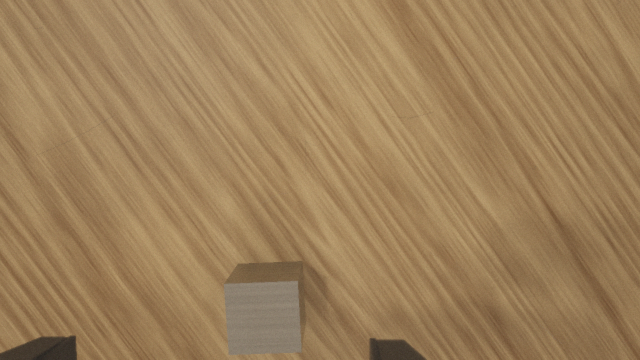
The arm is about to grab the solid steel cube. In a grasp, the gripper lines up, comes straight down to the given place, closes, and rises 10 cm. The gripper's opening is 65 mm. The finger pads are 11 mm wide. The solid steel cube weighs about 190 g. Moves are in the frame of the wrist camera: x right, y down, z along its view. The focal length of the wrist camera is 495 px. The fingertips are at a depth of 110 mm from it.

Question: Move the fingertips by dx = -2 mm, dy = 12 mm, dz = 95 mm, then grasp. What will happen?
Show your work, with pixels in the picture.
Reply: Open fingertips: [185, 304] and [341, 305]
Their height above the table: 19 mm
Way in: clear.
The fingers overlap it by 11 mm from their tips.
Width at the pads: 29 mm
Once gripped, the pads press on it head-on.
Weight: about 190 g
Center of mass: [267, 305], 1 mm horizontally from the middle of where it's gripped
The pads can hold that.
Answer: It's held firmly, and lifts cleanly.
